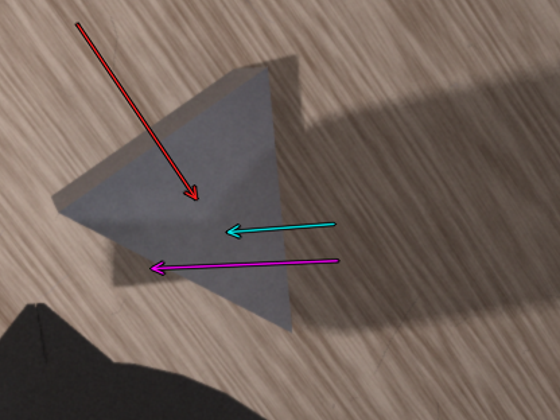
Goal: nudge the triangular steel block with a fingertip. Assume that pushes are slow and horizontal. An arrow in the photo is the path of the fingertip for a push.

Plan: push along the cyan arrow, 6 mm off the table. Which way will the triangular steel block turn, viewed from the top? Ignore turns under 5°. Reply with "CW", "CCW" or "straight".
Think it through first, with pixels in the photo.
The push goes from (334, 224) to (228, 232).
In the photo, it goes mostly left.
The center of mass is at (193, 198). Projected to the push's height, it's at (189, 196).
The push's line passes below the center of mass.
Pushing left, below the center of mass, turns it clockwise.
Answer: CW
